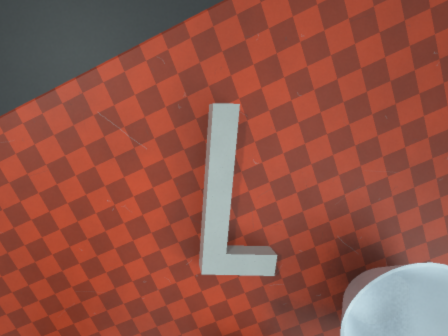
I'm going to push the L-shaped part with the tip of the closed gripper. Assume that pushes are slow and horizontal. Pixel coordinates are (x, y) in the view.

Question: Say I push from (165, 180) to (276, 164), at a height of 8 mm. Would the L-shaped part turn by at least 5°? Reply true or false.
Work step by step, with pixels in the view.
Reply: In the view, it goes mostly right.
The center of mass is at (224, 210).
The push's line passes above the center of mass.
Pushing right, above the center of mass, turns it clockwise.
Answer: true
